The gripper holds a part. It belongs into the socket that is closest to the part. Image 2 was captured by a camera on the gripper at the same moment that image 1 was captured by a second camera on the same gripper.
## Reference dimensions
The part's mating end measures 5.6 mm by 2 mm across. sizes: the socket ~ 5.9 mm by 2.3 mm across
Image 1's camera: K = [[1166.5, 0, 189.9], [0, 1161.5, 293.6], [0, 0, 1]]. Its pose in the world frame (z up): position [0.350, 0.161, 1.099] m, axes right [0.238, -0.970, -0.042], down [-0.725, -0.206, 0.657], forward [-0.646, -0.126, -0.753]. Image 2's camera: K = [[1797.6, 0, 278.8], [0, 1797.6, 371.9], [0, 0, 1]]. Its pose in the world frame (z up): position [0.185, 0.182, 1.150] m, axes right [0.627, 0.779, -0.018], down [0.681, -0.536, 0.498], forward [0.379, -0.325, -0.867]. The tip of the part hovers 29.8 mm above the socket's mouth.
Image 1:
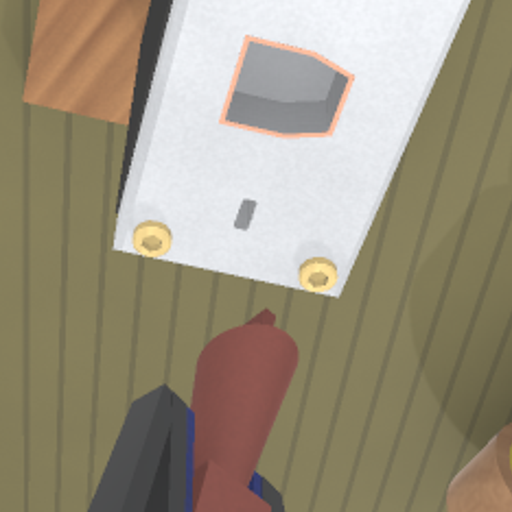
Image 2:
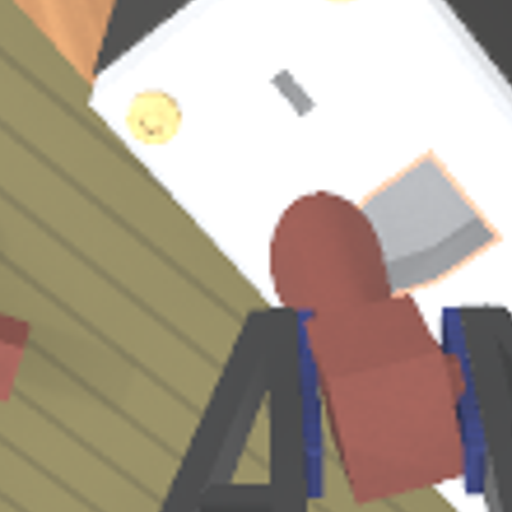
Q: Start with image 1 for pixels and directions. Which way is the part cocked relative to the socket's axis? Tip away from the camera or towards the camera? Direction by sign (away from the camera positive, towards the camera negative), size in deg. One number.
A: 3
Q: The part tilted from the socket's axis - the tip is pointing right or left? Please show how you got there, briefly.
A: Tip at x=258, y=322
30 mm back along its center line: x=214, y=482
If it were straight, that would be at x=258, y=496
The difference has a component of 44.2 px left
At about 8.67 px/mm, that's 44.2 / 8.67 = 5.1 mm
Its back end leans asin(5.1 / 30) = 10° that way, so its tip points right
So: Right
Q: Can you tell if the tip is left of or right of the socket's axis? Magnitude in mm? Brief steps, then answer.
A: Tip at x=258, y=322, socket at x=245, y=215
Gap along the axis ≈ 29.8 mm
Pushed straight in, it lands at x=257, y=192
Its miss has a component of 12.4 px right
Scale that way ≈ 6.44 px/mm
Offset = 12.4 / 6.44 = 1.9 mm
So: Right, 1.9 mm
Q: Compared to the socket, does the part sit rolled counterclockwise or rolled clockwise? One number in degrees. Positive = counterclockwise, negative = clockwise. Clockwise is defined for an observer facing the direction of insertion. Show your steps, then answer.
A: Across its tip, its midline runs from x=252, y=317 to x=263, y=326
Matched to the socket, that would run from x=251, y=319 to x=265, y=324
So it's rolled about 26° clockwise
So: -26
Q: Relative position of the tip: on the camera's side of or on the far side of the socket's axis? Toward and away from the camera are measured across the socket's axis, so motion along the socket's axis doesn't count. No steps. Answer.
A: Camera's side
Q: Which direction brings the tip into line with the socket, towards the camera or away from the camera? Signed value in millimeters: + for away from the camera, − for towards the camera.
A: 4.4
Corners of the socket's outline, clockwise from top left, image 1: x=243, y=198, x=257, y=202, x=247, y=231, x=233, y=227
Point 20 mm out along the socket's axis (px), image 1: x=244, y=298
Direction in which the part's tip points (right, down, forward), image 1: [0.21, -0.60, 0.77]
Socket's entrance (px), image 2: x=293, y=93
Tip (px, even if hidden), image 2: x=314, y=236
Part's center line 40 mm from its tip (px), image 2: x=385, y=398
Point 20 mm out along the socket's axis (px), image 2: x=291, y=161
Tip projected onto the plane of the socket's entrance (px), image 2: x=314, y=126
